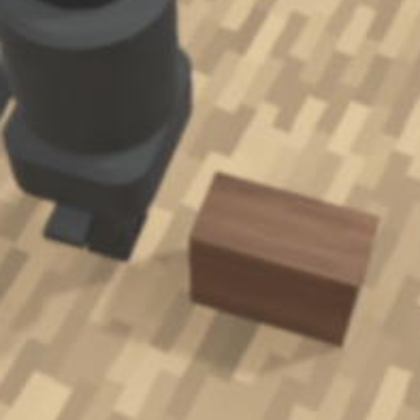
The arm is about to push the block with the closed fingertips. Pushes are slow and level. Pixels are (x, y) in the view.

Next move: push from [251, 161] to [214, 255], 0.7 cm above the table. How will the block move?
It slides, and turns counterclockwise by about 45° (seen from above).
